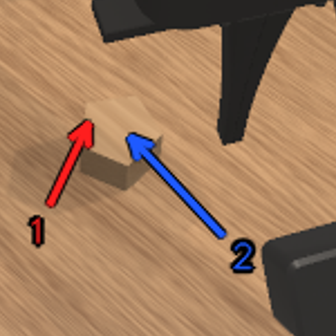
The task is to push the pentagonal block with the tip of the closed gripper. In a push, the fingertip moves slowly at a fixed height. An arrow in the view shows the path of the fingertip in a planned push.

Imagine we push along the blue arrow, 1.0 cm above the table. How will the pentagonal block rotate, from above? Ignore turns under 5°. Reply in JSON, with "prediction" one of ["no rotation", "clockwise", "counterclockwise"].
{"prediction": "counterclockwise"}
